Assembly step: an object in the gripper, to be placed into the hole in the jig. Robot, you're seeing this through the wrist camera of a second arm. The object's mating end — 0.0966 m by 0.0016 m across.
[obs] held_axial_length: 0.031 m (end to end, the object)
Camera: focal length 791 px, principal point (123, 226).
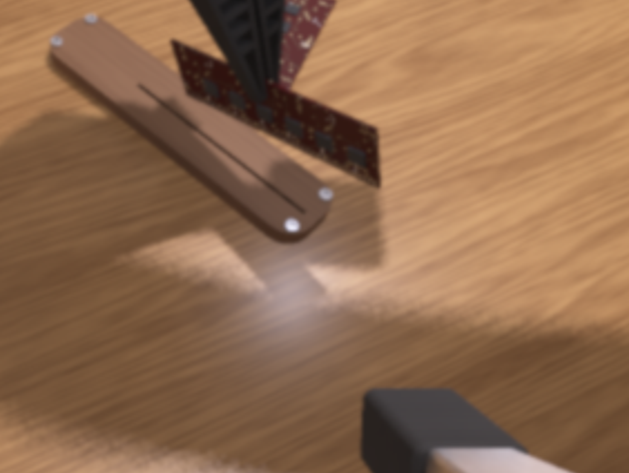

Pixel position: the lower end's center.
(275, 137)

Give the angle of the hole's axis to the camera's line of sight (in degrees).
39°

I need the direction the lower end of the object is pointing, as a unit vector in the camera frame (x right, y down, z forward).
[0.28, 0.59, 0.76]

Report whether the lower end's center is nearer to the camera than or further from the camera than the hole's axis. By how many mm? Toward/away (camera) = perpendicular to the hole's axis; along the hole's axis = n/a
Nearer, 10.9 mm

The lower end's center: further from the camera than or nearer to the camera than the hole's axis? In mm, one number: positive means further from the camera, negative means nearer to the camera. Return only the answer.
-10.9

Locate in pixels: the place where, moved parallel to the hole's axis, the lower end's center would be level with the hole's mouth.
(263, 176)

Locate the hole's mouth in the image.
(217, 145)

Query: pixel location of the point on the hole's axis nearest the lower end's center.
(225, 104)

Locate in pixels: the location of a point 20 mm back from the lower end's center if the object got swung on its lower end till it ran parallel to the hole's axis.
(285, 103)

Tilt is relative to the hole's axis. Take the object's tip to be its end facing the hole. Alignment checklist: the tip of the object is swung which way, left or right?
right

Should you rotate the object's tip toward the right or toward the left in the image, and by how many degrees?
Toward the left, 19°

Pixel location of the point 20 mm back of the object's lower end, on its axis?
(267, 101)

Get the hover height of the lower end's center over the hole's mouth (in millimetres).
26.3 mm

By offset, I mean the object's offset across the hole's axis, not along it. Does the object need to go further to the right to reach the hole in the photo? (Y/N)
N

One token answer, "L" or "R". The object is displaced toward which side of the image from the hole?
R
